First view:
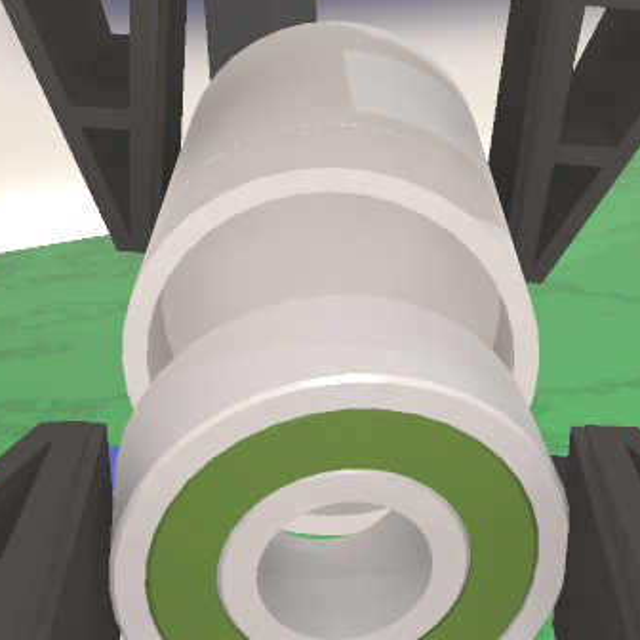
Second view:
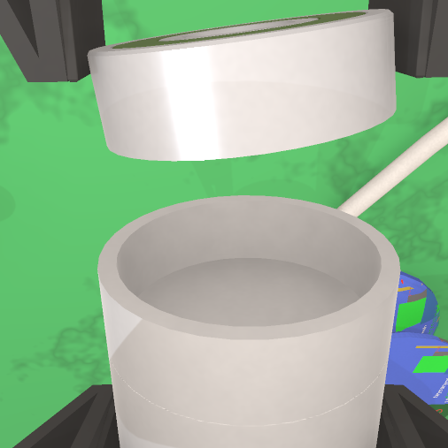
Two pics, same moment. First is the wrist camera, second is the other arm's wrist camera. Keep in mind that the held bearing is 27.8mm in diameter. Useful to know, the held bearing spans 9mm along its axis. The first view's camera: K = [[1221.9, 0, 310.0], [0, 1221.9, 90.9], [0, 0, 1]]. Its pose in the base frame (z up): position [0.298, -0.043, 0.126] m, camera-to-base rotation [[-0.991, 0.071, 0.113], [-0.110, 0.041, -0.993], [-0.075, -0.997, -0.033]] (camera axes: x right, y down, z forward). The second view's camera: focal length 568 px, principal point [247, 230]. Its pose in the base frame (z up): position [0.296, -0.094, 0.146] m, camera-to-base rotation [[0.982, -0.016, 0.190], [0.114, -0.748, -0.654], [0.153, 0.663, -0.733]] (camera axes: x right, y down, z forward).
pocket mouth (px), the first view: [329, 361]
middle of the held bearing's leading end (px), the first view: [328, 476]
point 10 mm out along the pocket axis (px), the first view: [329, 437]
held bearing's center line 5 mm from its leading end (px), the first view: [337, 530]
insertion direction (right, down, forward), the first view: [0.02, -0.31, 0.95]
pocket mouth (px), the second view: [249, 250]
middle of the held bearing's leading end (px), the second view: [249, 120]
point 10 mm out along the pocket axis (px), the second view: [249, 163]
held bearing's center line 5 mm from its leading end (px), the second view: [243, 68]
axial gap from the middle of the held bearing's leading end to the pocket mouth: 14.5 mm
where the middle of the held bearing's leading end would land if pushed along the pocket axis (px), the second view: [249, 250]
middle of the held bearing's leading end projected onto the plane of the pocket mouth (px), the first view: [329, 361]
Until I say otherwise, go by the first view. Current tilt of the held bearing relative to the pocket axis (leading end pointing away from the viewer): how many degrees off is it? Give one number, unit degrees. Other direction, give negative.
-4
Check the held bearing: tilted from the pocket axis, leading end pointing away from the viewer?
no
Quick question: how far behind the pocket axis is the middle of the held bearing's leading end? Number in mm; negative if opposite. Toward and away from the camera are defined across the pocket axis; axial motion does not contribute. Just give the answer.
0.0
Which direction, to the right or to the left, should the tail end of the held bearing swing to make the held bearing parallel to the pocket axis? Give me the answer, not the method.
left
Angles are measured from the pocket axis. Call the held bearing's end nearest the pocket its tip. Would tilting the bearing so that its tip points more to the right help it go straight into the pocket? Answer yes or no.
yes
